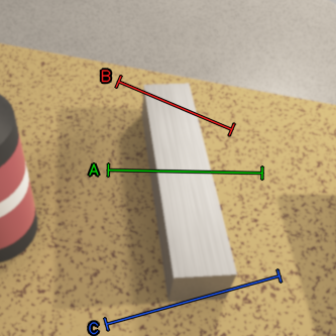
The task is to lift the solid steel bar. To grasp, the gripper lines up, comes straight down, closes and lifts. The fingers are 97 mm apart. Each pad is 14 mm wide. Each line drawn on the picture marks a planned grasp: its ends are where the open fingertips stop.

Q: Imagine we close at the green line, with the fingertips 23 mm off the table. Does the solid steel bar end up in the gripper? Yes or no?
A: Yes
